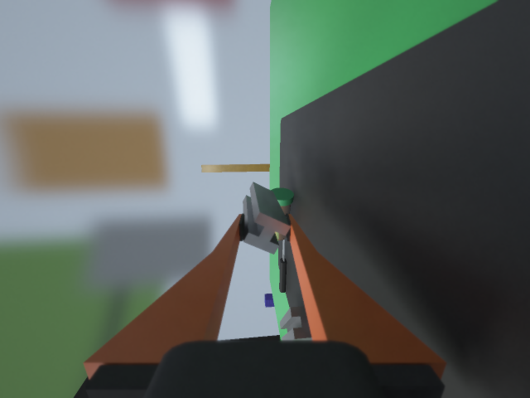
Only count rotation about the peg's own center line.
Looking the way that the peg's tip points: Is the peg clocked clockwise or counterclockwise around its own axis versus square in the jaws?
clockwise
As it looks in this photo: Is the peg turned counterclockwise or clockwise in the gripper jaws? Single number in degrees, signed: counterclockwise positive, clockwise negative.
-28
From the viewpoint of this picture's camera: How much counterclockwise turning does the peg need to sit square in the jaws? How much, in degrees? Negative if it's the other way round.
28
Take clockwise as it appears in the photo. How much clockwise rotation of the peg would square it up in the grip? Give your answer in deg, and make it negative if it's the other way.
-28
